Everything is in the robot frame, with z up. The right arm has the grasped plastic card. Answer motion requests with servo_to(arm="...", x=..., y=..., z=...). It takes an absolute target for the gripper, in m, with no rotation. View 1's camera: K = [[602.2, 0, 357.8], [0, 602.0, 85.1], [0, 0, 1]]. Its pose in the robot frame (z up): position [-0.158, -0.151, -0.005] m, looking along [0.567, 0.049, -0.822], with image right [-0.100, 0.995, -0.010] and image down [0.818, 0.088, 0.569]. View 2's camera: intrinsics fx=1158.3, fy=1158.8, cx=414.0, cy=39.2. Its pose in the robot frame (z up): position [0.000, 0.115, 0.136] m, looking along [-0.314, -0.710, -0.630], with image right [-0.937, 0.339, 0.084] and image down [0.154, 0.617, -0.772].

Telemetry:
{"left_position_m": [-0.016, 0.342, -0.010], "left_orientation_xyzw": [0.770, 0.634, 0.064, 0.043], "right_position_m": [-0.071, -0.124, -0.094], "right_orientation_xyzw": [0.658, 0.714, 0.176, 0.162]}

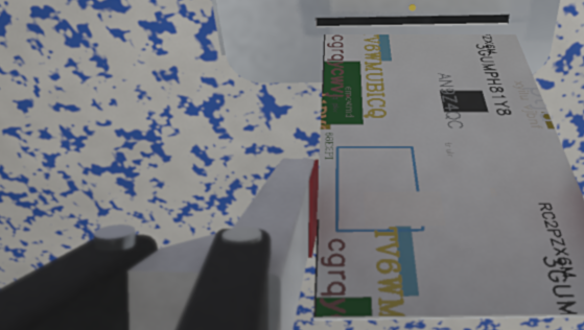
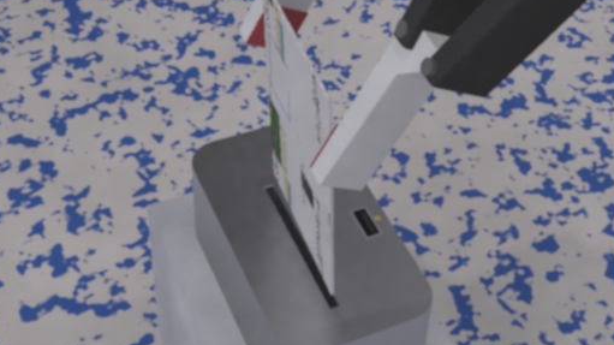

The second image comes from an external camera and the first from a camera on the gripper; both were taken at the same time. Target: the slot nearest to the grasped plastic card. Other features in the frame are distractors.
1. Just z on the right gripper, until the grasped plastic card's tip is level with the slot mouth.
servo_to(arm="right", x=-0.071, y=-0.124, z=-0.102)
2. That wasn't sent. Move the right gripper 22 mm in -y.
servo_to(arm="right", x=-0.071, y=-0.146, z=-0.094)
